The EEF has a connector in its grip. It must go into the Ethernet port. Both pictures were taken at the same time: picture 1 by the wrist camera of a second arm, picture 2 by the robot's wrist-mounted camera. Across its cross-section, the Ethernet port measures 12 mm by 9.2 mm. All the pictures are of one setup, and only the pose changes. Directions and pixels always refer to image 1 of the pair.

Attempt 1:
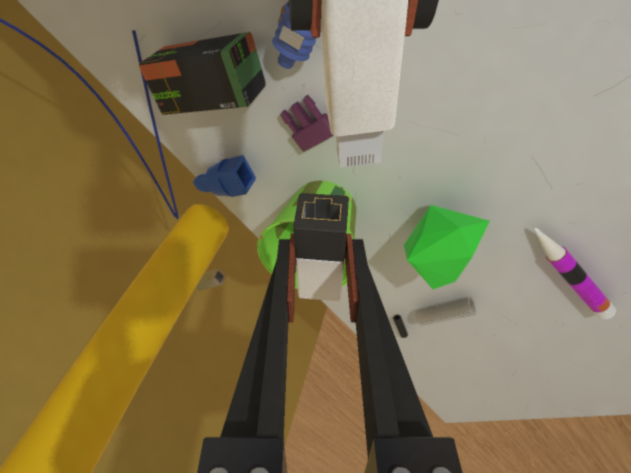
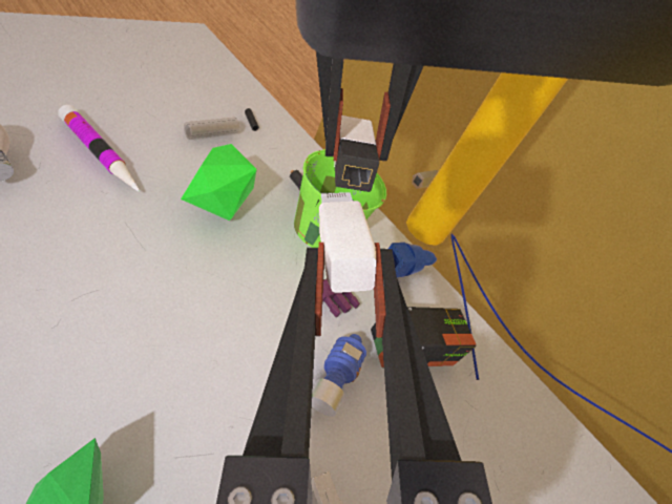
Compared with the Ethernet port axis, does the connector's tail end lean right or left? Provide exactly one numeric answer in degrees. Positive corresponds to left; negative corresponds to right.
4
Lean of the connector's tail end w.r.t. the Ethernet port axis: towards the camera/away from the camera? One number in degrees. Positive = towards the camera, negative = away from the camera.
7
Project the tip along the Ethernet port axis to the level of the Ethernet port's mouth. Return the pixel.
x=353, y=211
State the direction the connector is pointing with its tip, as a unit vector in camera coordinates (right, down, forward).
[0.09, 0.53, 0.84]

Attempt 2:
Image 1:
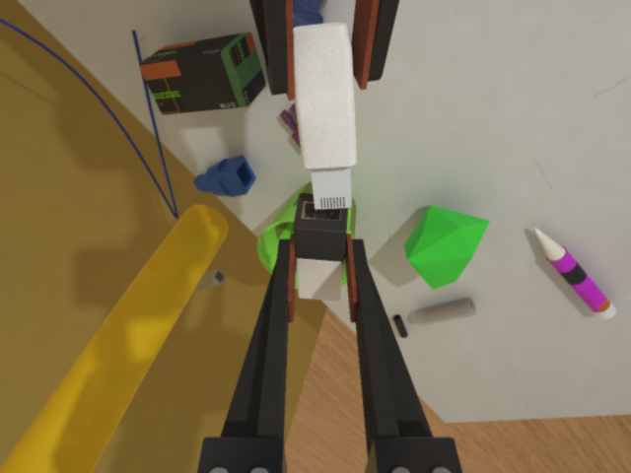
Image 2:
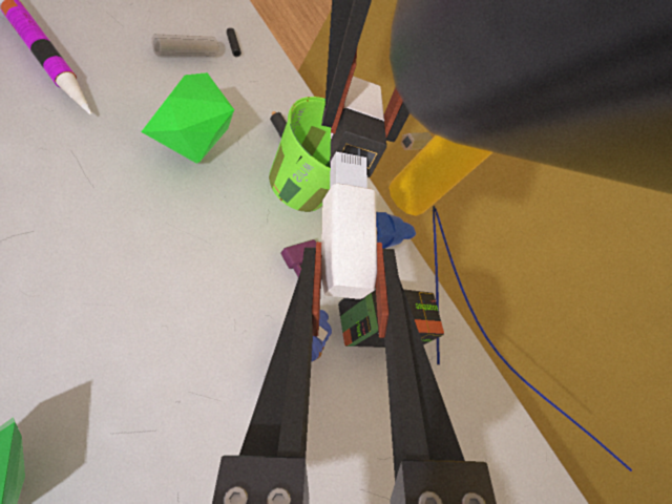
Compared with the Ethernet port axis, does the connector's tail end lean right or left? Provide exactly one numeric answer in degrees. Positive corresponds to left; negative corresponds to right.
6
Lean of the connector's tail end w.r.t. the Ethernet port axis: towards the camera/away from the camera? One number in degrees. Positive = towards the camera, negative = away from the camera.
-19
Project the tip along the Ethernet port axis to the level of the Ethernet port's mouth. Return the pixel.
x=333, y=211
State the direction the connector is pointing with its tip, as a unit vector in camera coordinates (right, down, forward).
[0.10, 0.84, 0.53]
